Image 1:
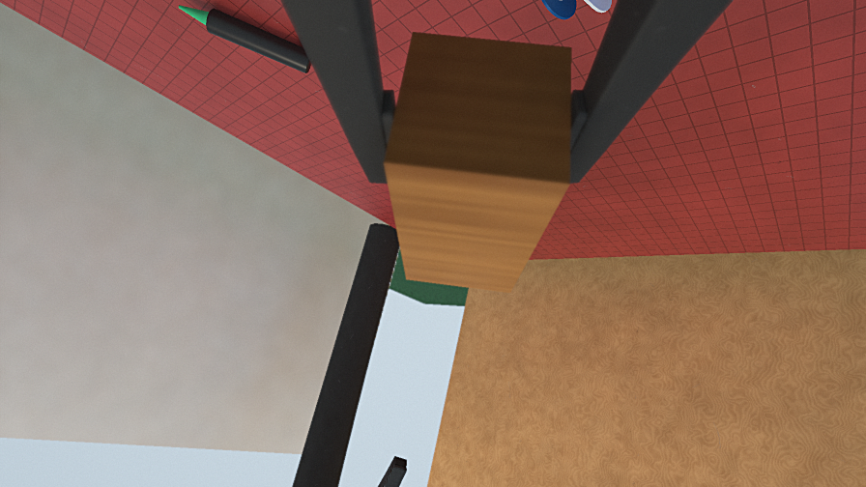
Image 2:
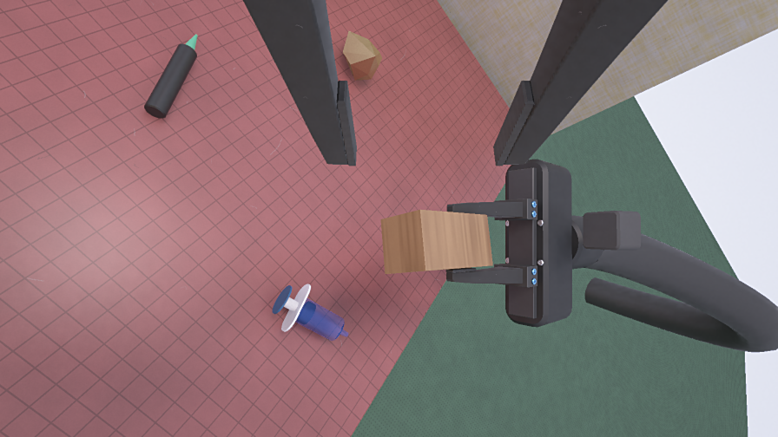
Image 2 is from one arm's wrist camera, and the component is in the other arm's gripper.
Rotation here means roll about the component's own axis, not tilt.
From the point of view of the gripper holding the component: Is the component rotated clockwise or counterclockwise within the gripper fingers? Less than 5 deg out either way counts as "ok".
Clockwise
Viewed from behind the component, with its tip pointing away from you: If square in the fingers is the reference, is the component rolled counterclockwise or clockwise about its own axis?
Clockwise
